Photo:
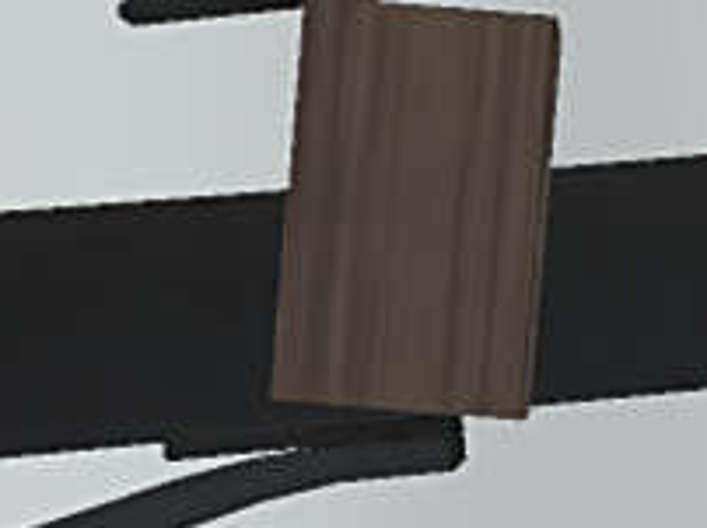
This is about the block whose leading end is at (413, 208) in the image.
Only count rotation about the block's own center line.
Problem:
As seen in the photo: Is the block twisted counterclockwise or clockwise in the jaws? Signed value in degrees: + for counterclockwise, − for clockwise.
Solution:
-11
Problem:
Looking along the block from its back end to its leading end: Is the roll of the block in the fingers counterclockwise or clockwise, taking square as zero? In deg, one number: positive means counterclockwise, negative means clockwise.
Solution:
11
